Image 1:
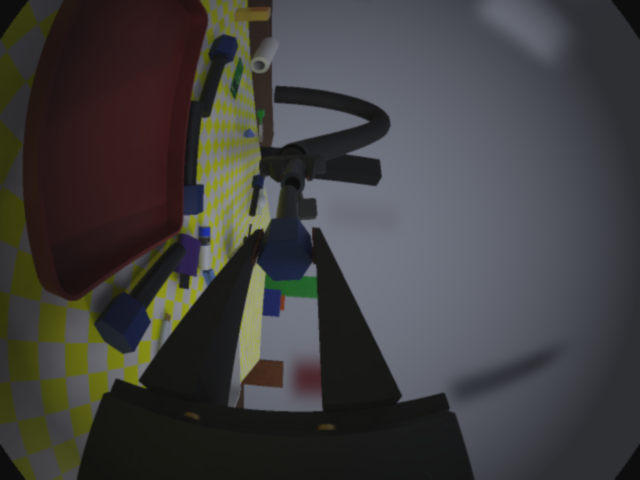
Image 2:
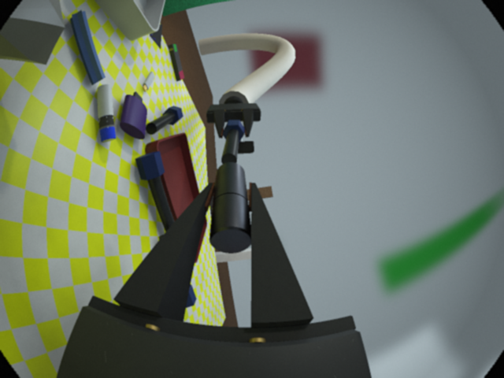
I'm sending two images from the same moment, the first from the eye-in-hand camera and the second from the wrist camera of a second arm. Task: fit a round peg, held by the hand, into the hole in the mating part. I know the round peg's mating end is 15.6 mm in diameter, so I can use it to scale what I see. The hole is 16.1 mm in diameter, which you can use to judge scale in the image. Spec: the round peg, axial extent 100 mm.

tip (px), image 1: (288, 193)
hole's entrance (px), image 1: (292, 184)
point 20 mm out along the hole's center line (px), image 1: (291, 191)
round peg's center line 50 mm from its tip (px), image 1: (287, 218)
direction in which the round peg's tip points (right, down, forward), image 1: [-0.10, -0.53, 0.84]
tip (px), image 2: (229, 160)
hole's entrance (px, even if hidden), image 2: (230, 175)
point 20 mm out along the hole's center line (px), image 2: (230, 163)
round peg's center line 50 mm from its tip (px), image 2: (232, 141)
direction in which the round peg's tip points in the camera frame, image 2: [0.03, 0.61, -0.80]
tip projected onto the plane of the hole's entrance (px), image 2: (228, 175)
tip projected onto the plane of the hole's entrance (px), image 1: (290, 183)
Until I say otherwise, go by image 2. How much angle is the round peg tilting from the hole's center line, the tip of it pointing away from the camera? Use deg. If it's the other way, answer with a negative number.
0
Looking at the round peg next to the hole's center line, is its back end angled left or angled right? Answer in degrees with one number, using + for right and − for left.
3
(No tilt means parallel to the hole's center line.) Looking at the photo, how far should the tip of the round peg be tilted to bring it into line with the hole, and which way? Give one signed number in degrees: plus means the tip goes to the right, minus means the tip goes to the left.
3°
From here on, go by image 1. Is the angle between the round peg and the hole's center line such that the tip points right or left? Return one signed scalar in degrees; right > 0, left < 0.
-3
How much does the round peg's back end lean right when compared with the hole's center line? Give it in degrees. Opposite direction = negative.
3
